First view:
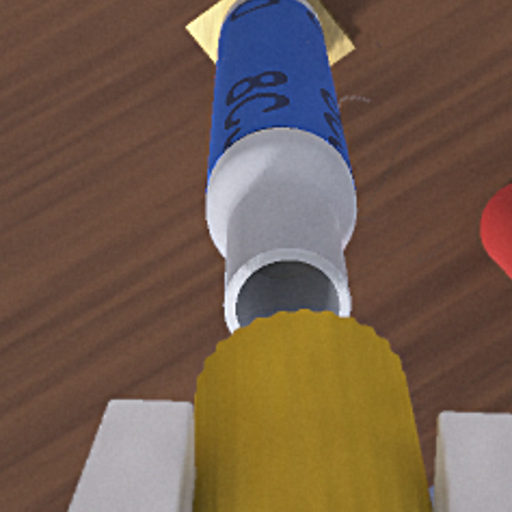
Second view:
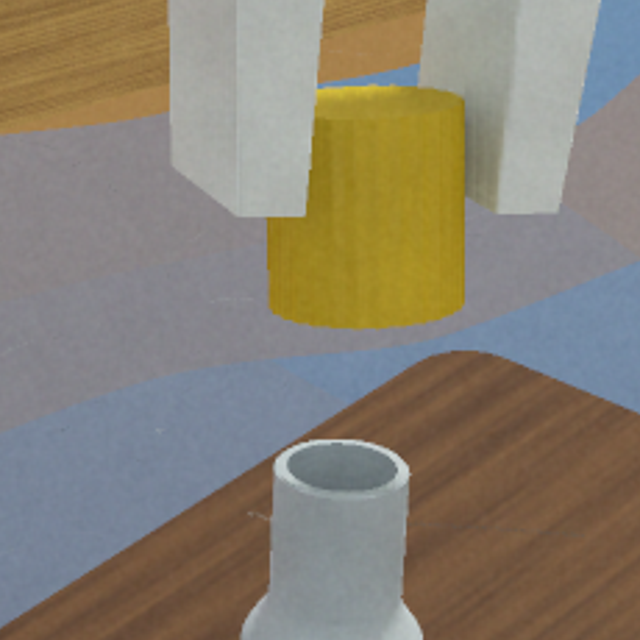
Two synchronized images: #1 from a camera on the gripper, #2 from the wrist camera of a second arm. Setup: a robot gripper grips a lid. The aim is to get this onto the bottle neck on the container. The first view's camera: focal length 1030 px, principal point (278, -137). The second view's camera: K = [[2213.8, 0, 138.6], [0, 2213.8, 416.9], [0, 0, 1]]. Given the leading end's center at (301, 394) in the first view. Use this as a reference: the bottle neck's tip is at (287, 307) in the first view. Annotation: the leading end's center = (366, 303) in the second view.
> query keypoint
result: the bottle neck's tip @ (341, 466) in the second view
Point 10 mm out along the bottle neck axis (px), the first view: (291, 372)
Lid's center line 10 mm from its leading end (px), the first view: (310, 502)
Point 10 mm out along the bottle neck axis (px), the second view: (347, 372)
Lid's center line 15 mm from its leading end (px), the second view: (364, 140)
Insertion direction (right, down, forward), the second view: [-0.01, 0.91, 0.42]
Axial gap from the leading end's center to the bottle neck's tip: 19 mm
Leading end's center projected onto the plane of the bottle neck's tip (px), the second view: (355, 487)
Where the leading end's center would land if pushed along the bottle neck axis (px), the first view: (291, 267)
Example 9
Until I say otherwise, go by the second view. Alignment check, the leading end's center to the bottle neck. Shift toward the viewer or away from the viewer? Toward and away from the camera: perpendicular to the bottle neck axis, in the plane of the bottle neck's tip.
Away
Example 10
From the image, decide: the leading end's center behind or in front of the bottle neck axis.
In front
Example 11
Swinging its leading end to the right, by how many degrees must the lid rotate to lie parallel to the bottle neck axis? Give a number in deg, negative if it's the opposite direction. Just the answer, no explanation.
-4
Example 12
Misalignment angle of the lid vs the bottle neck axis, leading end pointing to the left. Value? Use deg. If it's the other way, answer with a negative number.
-4
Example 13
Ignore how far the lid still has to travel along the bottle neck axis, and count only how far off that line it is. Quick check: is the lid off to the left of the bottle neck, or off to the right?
It's off to the right.
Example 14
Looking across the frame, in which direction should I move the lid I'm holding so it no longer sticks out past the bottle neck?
To the left.
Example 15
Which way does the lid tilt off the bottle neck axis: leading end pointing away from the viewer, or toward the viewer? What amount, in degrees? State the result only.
Toward, 7°
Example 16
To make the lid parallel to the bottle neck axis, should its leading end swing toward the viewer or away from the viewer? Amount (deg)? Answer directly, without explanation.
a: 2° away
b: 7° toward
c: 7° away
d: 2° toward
c
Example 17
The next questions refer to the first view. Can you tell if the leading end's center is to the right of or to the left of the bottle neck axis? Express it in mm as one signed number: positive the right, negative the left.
1
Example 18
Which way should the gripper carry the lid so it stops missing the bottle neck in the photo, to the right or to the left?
It should carry it to the left.
